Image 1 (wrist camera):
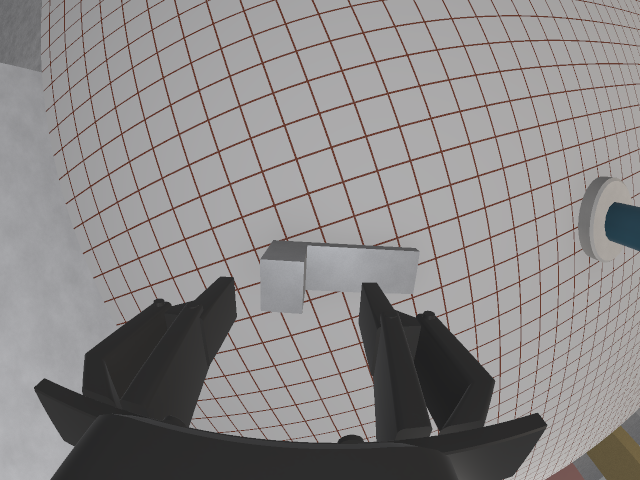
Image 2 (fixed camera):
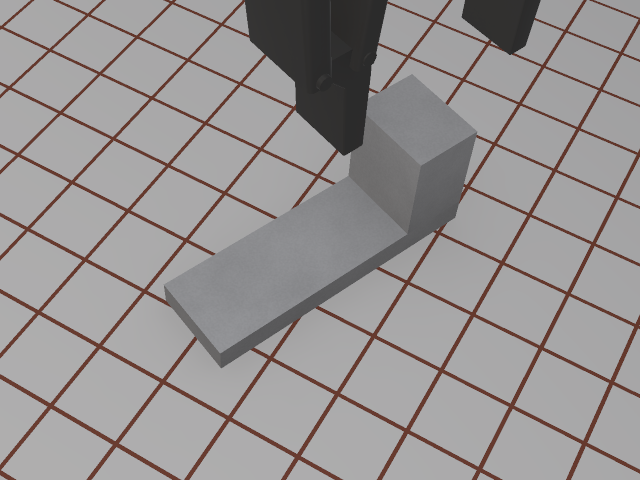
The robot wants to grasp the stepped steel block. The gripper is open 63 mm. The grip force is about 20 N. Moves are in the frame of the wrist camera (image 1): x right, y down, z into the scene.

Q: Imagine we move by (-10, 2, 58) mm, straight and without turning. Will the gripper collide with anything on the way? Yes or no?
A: No
